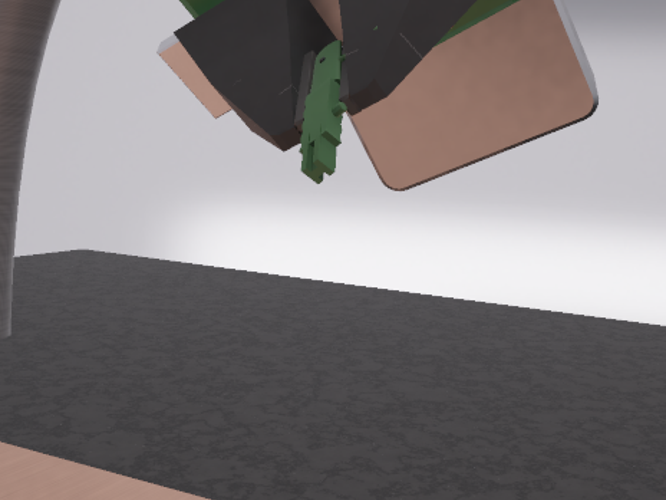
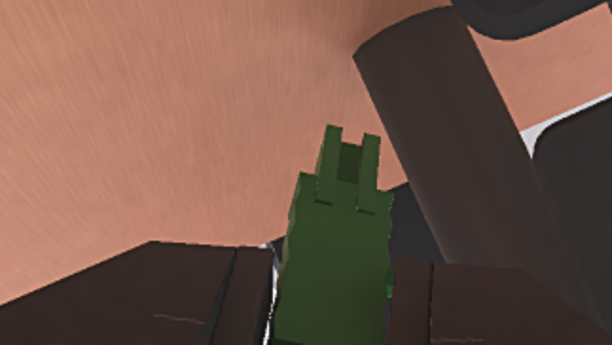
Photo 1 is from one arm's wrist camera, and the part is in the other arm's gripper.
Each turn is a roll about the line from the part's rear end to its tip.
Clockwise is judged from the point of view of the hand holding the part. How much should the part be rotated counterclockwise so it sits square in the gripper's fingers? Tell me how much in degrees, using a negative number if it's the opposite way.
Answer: 11.2
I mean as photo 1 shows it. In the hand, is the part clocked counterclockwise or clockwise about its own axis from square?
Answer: counterclockwise
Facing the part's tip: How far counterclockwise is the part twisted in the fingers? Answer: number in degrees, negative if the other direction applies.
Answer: 11.2
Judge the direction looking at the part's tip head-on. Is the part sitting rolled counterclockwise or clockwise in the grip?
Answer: counterclockwise
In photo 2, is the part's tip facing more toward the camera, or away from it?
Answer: away
